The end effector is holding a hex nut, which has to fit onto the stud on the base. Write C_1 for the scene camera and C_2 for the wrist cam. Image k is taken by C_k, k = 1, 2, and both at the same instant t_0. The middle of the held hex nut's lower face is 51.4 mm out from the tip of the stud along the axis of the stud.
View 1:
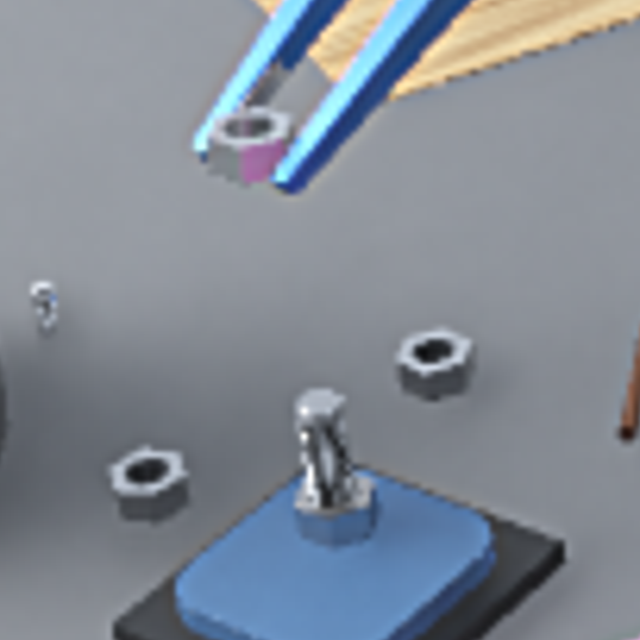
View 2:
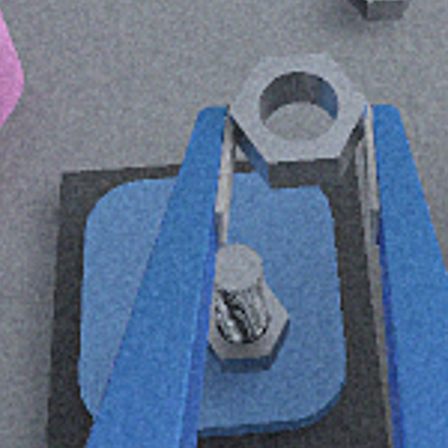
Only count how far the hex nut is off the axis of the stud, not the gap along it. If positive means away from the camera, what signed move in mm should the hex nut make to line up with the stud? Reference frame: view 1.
-12.4 mm
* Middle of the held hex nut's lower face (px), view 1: [253, 164]
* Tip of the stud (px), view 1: [317, 401]
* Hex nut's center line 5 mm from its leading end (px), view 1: [250, 142]
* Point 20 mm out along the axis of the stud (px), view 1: [303, 321]
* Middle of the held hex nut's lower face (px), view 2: [300, 136]
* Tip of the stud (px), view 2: [235, 266]
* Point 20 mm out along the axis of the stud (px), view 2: [228, 214]
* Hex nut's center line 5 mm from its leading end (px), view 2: [299, 118]
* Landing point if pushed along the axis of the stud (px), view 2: [303, 288]
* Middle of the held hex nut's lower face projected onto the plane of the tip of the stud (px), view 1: [291, 373]
